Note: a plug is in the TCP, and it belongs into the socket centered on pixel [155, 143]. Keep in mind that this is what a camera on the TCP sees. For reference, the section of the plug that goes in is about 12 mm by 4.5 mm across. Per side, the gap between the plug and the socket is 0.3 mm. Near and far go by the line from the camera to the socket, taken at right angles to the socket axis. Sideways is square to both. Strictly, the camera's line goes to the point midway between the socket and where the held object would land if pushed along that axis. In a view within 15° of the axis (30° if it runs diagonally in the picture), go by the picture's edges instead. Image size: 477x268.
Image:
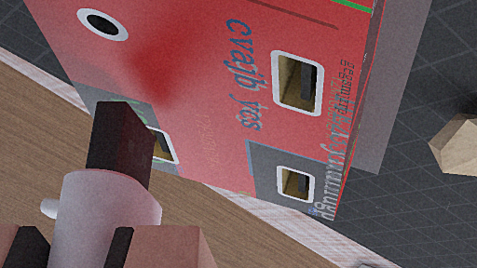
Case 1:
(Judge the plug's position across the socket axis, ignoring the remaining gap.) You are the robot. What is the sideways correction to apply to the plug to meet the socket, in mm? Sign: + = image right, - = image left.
+5 mm

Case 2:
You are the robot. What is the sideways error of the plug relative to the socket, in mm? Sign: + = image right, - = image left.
-5 mm

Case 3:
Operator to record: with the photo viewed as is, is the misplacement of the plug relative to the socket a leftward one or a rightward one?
Leftward

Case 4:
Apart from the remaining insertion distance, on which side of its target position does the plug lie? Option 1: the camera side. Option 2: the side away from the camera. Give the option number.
1

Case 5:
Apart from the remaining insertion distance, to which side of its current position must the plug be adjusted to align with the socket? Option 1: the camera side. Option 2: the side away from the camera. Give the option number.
2

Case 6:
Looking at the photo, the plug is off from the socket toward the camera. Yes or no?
Yes

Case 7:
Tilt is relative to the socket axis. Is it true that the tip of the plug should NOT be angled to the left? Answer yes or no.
yes

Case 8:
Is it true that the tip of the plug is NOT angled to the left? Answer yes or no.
no

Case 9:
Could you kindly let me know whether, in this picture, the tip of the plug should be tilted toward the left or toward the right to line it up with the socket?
The tip should be tilted toward the right.

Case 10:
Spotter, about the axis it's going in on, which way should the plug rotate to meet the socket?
Clockwise
